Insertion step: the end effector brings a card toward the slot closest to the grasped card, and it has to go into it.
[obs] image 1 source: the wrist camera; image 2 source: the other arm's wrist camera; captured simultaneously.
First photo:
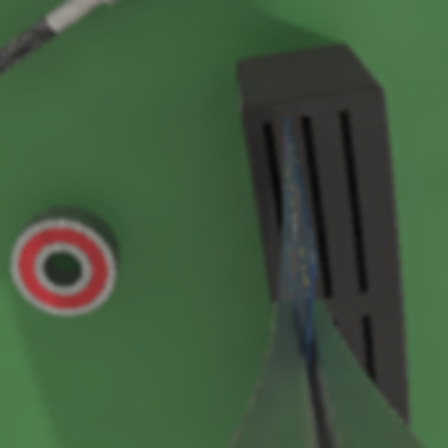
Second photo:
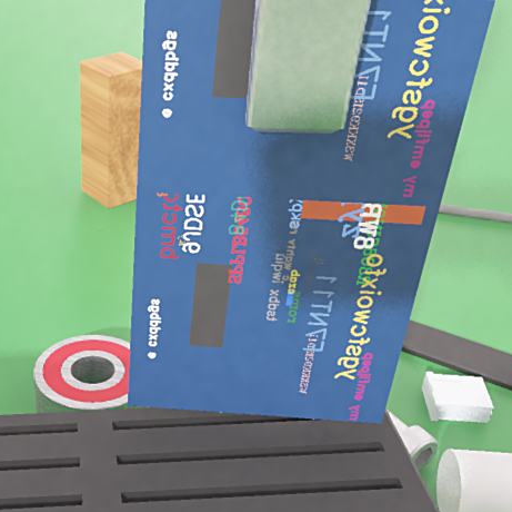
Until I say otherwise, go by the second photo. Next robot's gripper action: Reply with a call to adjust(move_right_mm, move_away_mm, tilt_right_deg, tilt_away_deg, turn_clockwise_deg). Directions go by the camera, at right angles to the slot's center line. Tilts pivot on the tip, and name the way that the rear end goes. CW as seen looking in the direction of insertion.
adjust(-2.4, 0.3, -1, -2, -9)
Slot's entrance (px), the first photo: (281,217)
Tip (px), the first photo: (284,212)
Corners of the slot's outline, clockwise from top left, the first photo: (261,122), (272,121), (298,302), (289,304)
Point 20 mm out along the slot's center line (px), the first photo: (286,247)
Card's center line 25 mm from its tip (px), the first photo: (289,249)
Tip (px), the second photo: (252,413)
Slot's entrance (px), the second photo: (240,419)
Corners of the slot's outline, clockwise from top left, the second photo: (111,421), (364,408), (368,417), (112,430)
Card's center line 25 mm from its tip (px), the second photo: (267,317)
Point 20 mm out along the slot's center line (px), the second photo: (249,346)
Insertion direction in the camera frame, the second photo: [0.02, 0.81, 0.59]
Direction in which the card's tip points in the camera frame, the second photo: [0.00, 0.82, 0.57]
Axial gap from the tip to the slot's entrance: 2.4 mm
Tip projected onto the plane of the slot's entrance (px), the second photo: (251,421)
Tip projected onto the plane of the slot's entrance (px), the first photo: (283,209)
